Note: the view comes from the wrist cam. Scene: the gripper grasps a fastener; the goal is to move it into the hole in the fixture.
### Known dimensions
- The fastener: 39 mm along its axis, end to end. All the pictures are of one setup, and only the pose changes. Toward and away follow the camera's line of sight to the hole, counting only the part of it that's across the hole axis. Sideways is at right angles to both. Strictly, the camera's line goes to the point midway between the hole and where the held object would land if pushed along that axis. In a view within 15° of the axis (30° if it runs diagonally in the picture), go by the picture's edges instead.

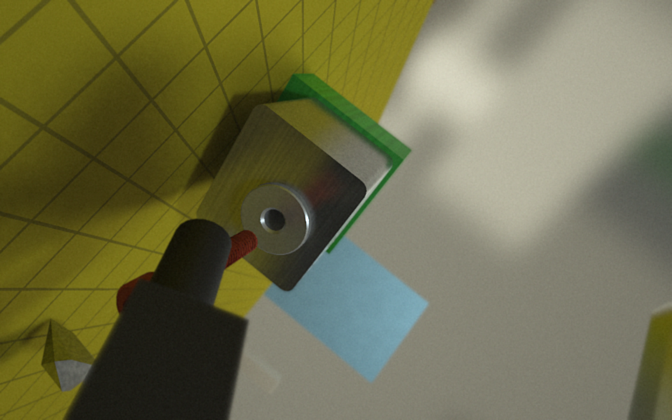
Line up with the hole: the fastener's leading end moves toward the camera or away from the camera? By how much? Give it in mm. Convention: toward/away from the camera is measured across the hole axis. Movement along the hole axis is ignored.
toward, 3.9 mm

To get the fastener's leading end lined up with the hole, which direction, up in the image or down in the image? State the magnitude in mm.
up, 0.2 mm
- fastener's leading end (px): (248, 240)

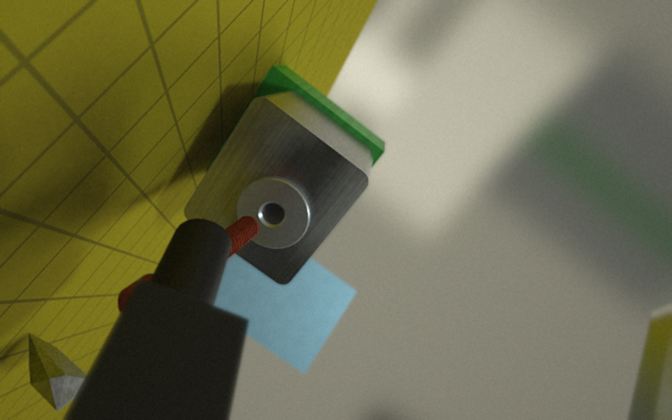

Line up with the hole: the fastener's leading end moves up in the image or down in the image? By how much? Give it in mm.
up, 0.3 mm

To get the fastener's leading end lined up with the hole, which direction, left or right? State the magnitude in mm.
right, 3.7 mm
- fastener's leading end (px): (249, 225)

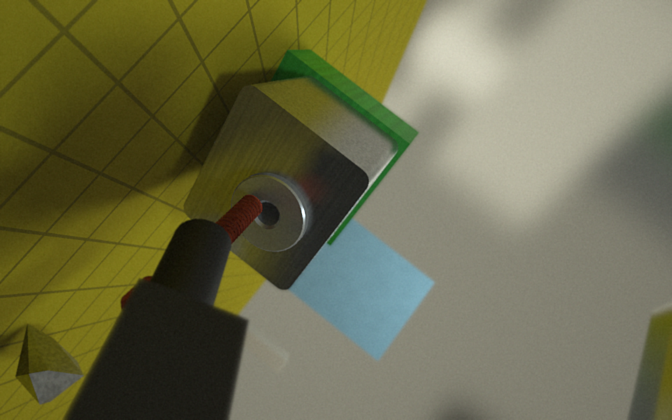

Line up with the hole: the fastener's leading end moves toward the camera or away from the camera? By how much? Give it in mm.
toward, 1.0 mm

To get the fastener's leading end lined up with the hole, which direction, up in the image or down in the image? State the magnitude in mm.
down, 4.1 mm
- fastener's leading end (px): (252, 204)

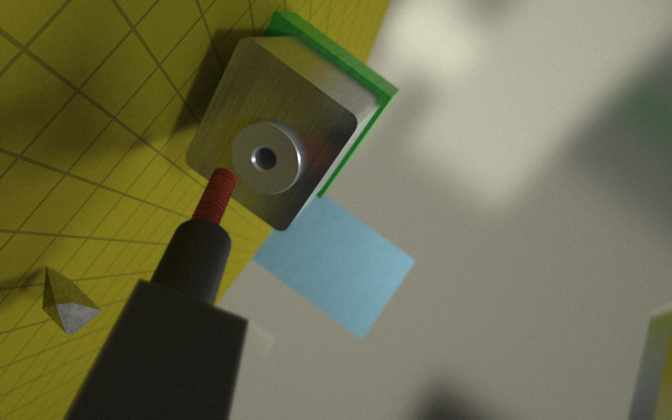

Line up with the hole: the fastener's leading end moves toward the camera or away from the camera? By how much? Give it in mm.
toward, 1.7 mm

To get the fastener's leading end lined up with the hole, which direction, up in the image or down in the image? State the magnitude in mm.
down, 2.0 mm
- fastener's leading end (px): (225, 176)

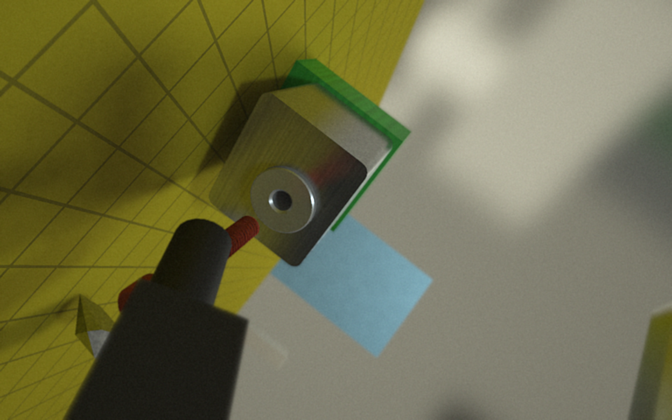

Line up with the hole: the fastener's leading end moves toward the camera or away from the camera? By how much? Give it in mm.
0.0 mm

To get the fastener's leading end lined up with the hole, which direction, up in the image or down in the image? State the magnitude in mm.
0.0 mm
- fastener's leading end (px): (249, 225)

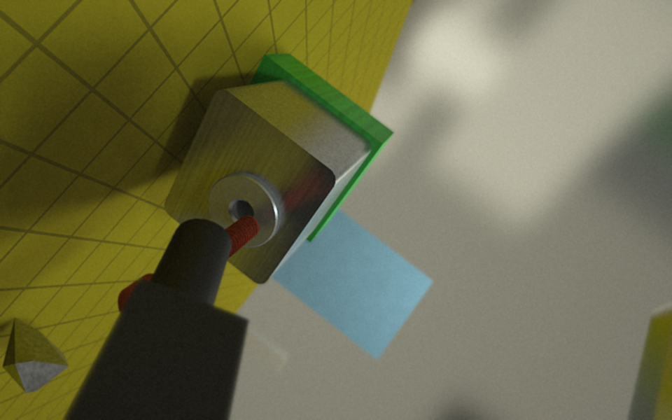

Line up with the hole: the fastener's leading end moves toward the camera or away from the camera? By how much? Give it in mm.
away, 1.7 mm

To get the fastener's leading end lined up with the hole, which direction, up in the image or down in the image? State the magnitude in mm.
up, 4.0 mm
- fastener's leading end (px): (249, 225)

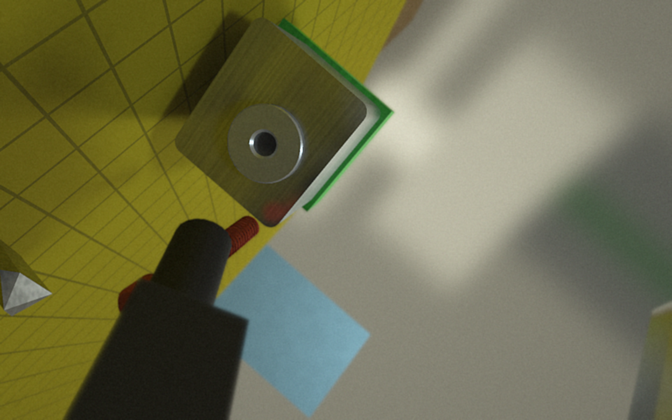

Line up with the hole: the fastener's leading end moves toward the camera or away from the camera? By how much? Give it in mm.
toward, 9.8 mm

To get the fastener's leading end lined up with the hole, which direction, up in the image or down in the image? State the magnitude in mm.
up, 17.7 mm
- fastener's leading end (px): (249, 225)

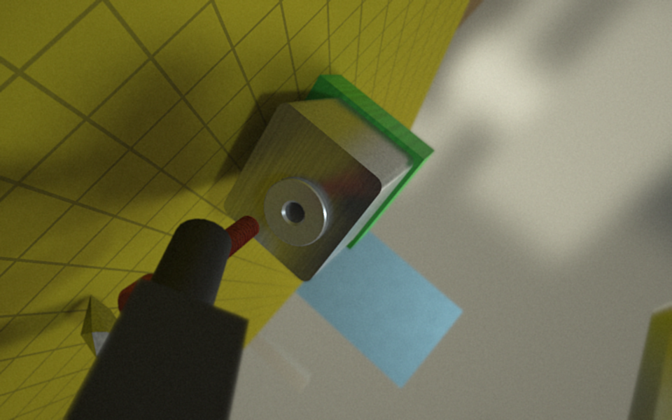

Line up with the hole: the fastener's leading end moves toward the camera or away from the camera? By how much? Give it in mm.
toward, 1.9 mm

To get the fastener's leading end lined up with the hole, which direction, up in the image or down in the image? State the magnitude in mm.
down, 2.9 mm
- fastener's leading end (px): (249, 225)
